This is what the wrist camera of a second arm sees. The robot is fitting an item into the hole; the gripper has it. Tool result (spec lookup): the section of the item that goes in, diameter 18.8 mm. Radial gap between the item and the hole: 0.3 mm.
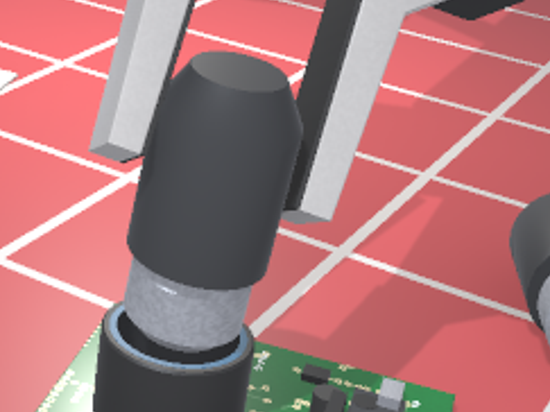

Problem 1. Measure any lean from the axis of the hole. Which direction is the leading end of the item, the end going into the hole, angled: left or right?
left
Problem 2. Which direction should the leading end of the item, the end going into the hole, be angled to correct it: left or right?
right
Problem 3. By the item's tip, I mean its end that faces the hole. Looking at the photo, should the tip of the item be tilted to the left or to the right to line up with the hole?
To the right.
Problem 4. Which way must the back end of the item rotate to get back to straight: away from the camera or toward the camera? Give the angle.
Away from the camera, 2°
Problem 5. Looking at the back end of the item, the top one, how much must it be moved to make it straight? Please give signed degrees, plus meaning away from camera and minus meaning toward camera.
+2°
